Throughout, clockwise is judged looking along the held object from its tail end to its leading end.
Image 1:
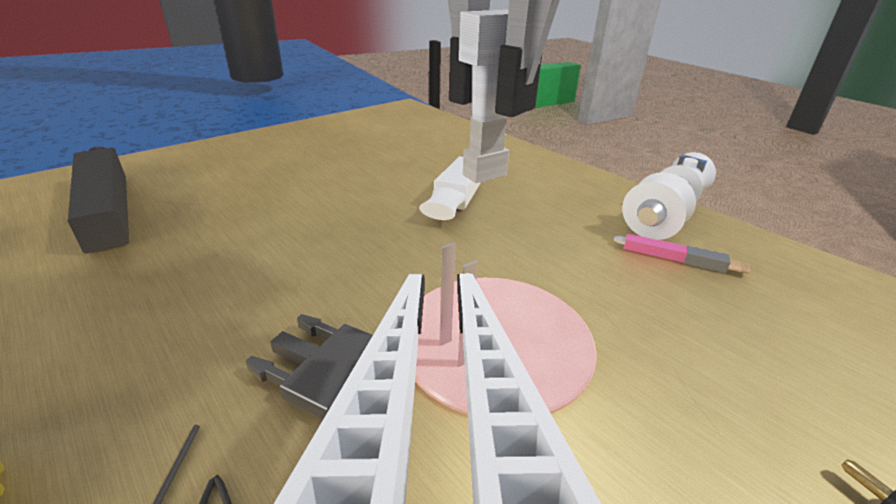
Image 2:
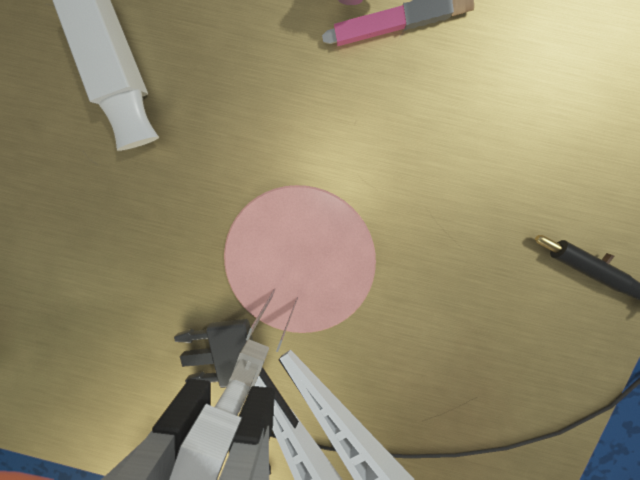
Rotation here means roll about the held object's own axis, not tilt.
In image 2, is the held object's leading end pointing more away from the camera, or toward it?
away
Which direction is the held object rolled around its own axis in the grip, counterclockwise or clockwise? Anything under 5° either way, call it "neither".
clockwise
